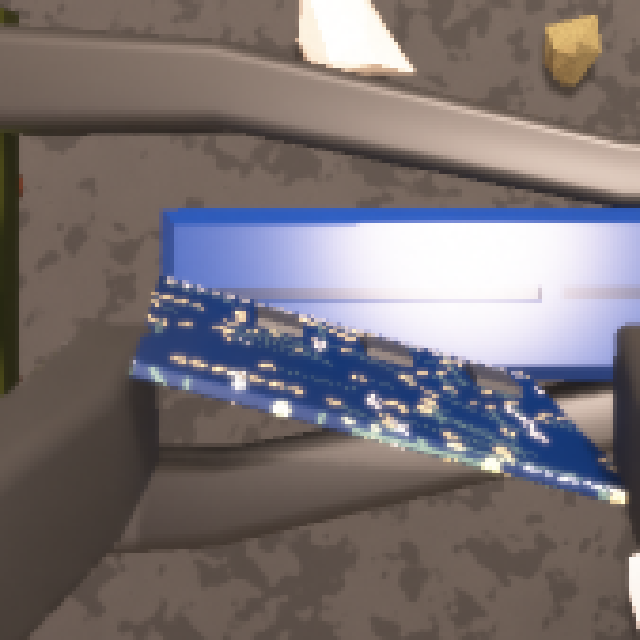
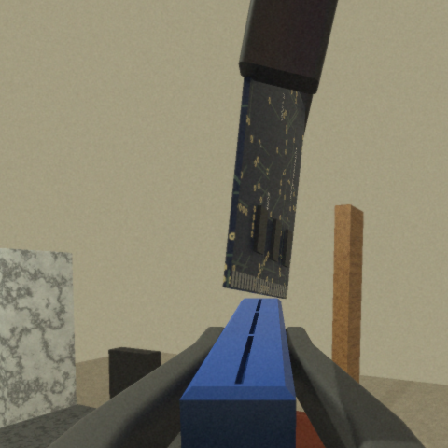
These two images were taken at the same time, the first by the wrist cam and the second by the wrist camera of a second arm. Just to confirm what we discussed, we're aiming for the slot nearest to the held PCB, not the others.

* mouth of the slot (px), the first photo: (362, 293)
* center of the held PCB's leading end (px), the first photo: (345, 331)
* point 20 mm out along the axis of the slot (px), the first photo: (354, 299)
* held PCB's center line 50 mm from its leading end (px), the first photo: (378, 408)
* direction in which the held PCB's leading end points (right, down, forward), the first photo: [-0.11, -0.08, 0.99]
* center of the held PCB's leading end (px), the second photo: (261, 294)
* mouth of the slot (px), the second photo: (246, 354)
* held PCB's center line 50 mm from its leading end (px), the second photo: (280, 112)
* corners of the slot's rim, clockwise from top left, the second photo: (248, 336), (253, 336), (243, 383), (234, 383)
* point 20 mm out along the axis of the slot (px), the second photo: (245, 284)
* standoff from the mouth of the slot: 17.4 mm
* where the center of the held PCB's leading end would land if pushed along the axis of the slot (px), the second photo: (261, 356)
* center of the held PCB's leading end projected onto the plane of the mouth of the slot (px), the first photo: (353, 324)

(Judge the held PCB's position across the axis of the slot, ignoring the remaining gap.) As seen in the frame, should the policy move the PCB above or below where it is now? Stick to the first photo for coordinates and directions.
Above

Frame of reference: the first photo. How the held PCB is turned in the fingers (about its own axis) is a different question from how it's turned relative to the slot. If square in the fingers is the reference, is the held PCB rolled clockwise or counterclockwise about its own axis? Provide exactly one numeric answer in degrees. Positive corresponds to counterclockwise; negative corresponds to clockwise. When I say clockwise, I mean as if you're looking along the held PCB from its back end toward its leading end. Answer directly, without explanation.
-17

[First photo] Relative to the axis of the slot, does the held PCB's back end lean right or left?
right

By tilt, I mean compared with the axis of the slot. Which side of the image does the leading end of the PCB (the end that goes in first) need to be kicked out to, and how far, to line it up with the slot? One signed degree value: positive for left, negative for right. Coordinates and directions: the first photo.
-8°

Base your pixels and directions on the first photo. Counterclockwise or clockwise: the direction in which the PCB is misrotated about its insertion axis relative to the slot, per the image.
clockwise

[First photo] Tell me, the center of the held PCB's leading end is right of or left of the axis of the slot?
left

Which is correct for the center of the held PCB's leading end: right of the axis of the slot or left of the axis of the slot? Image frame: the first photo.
left

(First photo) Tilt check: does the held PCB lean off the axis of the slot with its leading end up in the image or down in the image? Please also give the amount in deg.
up, 6°

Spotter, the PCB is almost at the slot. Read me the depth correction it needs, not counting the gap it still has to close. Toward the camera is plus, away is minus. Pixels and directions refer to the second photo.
-1.6 mm

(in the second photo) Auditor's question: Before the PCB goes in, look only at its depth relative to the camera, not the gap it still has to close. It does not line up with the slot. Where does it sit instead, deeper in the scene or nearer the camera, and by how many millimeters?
Nearer the camera, 1.6 mm
